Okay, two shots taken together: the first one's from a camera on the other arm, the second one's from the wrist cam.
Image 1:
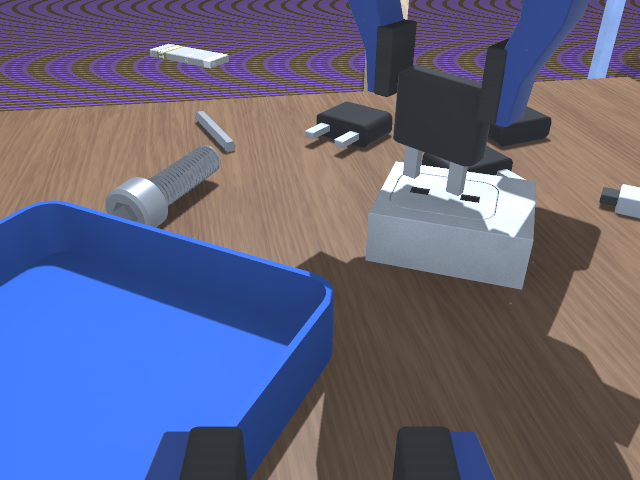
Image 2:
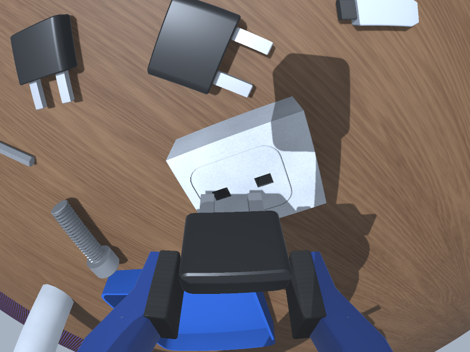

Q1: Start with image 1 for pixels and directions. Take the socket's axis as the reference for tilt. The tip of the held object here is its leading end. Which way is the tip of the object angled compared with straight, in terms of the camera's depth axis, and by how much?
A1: Away from the camera, 4°

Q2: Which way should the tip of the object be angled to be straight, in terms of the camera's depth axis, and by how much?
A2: Toward the camera, 4°

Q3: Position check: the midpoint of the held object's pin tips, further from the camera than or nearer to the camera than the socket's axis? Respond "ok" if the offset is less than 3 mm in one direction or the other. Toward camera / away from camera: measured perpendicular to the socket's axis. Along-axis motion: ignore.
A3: ok

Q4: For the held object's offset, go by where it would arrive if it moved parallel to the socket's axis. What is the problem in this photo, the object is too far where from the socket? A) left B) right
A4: A

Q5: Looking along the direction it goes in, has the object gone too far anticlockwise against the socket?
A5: No

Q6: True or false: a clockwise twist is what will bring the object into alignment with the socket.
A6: False

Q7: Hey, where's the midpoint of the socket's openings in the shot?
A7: x=444, y=194

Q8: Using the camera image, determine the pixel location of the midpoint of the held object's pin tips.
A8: x=432, y=183

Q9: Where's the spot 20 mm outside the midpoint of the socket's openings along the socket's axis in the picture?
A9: x=450, y=152

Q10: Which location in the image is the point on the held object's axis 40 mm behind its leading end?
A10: x=444, y=97

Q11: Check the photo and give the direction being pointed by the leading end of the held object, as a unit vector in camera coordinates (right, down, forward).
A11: [0.00, 0.80, 0.60]

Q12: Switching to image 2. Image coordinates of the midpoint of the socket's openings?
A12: x=242, y=187

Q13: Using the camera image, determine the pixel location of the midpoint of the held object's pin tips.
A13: x=230, y=196

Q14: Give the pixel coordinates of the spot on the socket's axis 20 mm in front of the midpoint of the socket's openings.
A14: x=243, y=214

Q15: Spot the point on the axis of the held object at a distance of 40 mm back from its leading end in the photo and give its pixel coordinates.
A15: x=234, y=267

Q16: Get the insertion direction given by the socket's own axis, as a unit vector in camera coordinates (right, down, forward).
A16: [0.00, -0.54, 0.84]

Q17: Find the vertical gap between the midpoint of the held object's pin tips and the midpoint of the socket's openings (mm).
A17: 4.1 mm

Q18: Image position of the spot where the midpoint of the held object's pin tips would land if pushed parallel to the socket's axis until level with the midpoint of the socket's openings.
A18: x=231, y=190

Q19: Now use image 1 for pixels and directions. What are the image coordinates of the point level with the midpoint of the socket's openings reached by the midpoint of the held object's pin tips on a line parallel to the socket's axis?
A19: x=431, y=192

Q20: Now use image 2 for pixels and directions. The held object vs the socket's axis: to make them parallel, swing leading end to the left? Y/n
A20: no
